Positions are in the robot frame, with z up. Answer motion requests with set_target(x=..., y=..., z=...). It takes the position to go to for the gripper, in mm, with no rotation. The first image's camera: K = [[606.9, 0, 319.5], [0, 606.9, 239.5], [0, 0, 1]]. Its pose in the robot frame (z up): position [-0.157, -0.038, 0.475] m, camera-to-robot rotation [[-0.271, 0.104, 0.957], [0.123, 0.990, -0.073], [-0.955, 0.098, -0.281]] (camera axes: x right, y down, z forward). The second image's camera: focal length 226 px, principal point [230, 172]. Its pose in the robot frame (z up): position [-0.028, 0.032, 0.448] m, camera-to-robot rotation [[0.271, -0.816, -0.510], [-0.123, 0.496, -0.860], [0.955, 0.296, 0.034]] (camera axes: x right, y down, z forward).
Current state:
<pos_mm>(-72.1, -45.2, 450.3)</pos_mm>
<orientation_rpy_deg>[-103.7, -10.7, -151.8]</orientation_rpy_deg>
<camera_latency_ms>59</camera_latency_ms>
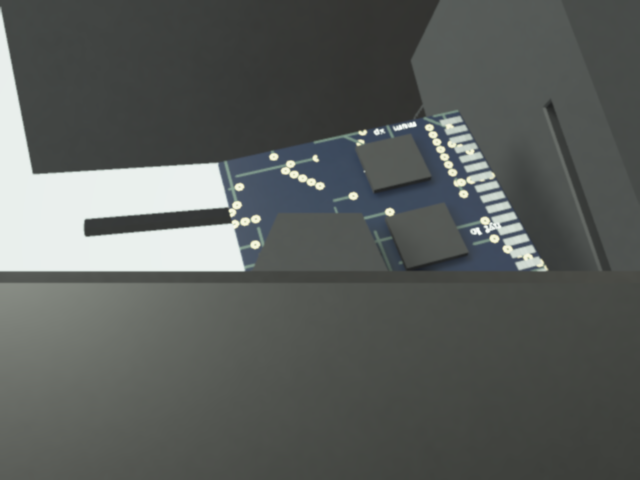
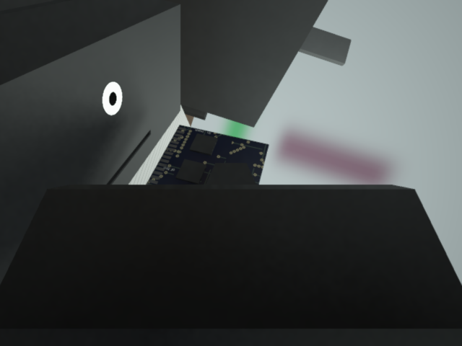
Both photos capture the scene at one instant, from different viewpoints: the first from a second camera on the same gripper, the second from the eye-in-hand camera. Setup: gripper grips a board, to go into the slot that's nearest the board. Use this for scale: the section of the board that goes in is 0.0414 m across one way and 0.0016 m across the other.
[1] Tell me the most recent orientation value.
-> [-103.7, -10.7, -151.8]

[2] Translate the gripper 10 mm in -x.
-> set_target(x=-82.1, y=-45.2, z=450.3)

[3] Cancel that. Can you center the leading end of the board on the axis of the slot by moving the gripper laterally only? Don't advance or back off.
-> set_target(x=-73.3, y=-41.7, z=450.3)
